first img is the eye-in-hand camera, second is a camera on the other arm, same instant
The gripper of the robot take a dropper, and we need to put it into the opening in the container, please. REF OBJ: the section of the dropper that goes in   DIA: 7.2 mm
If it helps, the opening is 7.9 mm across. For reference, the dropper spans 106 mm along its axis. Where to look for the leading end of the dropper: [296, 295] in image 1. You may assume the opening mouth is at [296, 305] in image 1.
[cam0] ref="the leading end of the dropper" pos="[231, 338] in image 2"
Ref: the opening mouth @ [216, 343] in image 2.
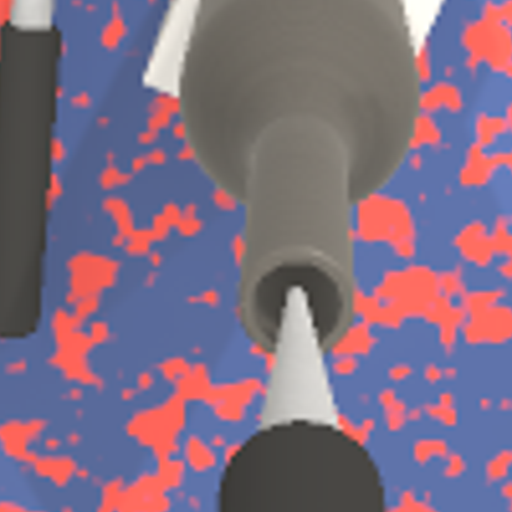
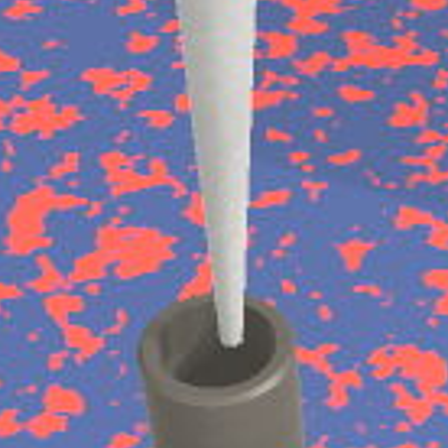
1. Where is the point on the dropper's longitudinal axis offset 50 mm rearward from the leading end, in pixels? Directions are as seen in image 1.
[300, 486]

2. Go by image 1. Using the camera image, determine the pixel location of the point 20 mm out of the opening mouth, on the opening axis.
[295, 383]

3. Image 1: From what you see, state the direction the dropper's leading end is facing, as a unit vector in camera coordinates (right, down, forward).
[-0.01, -0.17, 0.99]

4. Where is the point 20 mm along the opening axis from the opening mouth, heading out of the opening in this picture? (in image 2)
[185, 103]

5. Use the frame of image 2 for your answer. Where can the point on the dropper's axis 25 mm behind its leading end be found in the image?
[217, 27]

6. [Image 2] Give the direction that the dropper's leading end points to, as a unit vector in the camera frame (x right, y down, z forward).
[-0.06, 0.64, 0.77]

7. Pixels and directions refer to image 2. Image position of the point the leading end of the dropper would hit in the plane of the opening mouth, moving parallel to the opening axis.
[231, 340]

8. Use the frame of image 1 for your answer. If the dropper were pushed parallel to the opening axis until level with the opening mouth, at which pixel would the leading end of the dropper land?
[296, 294]

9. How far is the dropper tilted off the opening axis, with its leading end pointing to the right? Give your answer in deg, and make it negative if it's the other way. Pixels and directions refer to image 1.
-1

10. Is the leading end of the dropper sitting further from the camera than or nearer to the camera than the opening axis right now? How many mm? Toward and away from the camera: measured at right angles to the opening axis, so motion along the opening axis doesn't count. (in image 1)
Nearer, 1 mm

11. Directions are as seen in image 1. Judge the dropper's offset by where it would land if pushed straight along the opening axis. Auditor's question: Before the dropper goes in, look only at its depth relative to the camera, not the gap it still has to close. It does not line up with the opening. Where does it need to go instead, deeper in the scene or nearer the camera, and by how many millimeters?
Deeper in the scene, 1 mm

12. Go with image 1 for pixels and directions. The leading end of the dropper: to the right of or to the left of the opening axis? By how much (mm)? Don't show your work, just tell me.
0 mm

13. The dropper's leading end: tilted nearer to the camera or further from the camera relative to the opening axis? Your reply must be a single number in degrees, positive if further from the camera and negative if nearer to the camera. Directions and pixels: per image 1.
3

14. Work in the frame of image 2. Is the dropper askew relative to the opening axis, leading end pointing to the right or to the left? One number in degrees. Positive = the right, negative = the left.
-3

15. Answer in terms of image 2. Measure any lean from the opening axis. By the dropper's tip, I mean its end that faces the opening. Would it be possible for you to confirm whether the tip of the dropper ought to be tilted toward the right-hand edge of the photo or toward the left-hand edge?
It ought to be tilted toward the right-hand edge.
